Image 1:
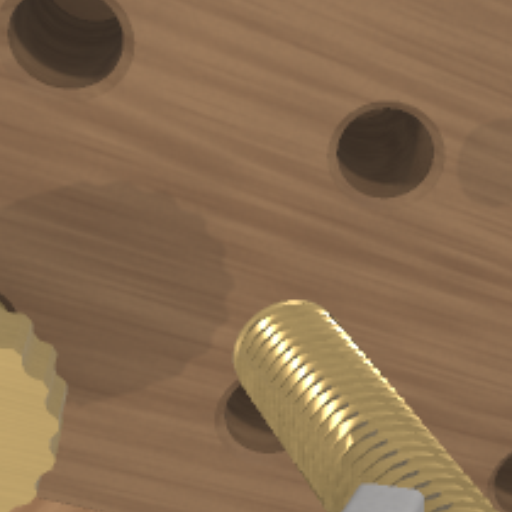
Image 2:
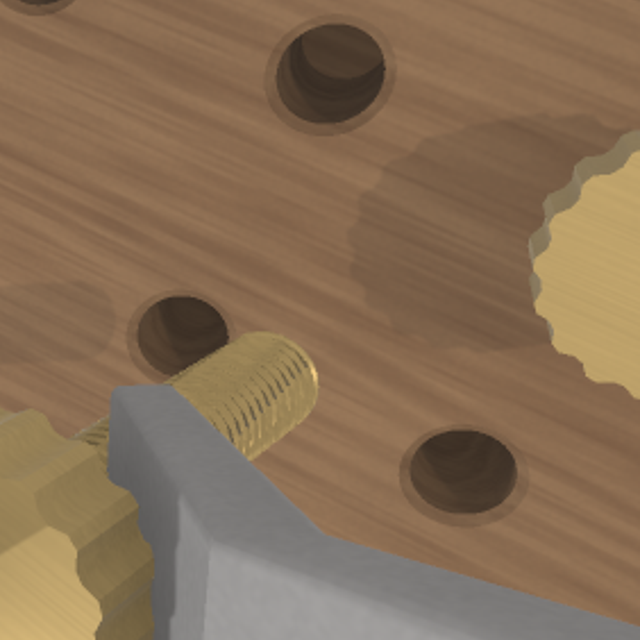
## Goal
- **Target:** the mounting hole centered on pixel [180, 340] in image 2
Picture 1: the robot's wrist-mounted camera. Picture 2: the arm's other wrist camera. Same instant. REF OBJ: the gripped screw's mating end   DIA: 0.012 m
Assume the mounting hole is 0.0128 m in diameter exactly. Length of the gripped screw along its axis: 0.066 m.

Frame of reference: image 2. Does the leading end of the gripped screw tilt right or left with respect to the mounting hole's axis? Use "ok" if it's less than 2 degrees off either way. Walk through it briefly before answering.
Leading end at (267, 380)
50 mm back along its center line: (39, 536)
If it were straight, that would be at (198, 598)
The difference has a component of 170.6 px left
At about 12.6 px/mm, that's 170.6 / 12.6 = 13.5 mm
Its tail end leans asin(13.5 / 50) = 16° that way, so its leading end points right
=> Right
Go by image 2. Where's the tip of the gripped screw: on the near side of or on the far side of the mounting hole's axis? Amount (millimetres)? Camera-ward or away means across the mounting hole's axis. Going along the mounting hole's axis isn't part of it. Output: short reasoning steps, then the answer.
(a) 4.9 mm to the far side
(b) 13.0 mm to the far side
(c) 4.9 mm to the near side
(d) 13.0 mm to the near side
Image 2: leading end at (267, 380), mounting hole at (180, 340)
Image 1: leading end at (286, 347), mounting hole at (387, 156)
Let g be the gap along the axis, d the offset away from image 2's camera, and s the offset to the right in image 2
s ≈ 11.5 mm
In image 2 it looks 0.1 mm out along the axis: 0.36 g + 0.93 d - 0.08 s = 0.1
In image 1 it looks 16.0 mm out along the axis: 0.33 g - 0.78 d - 0.53 s = 16.0
Solving: g = 36.3 mm, d = -13.0 mm
=> d
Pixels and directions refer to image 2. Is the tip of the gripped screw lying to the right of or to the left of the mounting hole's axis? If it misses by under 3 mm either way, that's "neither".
Right
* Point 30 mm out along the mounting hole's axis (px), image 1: (416, 238)
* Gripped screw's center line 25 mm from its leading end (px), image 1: (372, 462)
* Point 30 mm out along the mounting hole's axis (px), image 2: (140, 418)
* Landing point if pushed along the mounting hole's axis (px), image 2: (297, 286)
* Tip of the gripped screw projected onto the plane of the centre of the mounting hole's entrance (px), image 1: (273, 227)
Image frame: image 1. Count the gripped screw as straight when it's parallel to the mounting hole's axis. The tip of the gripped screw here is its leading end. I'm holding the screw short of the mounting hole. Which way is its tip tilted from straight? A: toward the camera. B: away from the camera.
A
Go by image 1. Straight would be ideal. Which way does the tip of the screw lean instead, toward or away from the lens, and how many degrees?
Toward the lens, 5°
